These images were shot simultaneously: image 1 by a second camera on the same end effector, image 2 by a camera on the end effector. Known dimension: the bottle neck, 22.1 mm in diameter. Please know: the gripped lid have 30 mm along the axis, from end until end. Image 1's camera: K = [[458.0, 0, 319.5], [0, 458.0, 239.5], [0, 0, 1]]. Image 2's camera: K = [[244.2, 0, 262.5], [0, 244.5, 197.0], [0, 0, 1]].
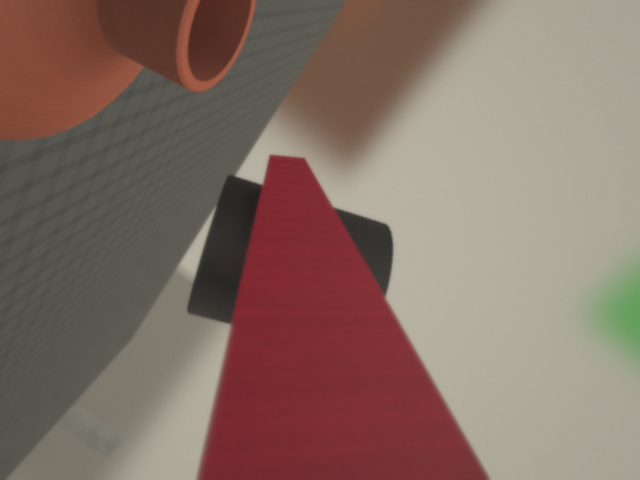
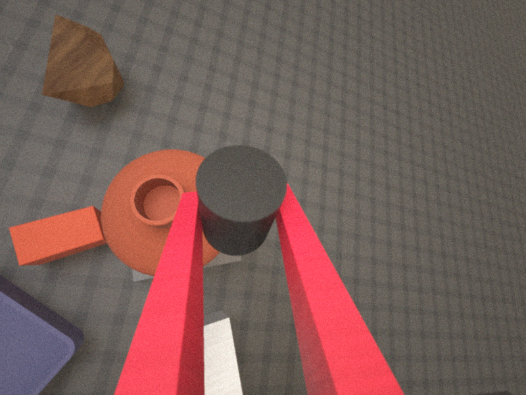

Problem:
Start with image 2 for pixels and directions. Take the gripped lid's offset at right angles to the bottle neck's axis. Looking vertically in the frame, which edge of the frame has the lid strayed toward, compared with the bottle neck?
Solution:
The bottom edge

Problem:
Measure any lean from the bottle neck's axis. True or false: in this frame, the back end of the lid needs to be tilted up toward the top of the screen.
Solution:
False

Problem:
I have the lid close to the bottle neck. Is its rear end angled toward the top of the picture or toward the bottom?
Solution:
Top

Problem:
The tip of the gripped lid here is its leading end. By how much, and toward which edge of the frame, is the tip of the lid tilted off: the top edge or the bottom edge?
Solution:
18° toward the bottom edge

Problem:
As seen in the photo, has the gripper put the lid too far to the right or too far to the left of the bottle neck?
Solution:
It has put it too far to the right.

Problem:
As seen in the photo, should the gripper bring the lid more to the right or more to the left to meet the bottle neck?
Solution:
It should bring it more to the left.

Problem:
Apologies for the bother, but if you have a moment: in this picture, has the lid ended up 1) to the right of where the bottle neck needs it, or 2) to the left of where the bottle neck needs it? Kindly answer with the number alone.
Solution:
1
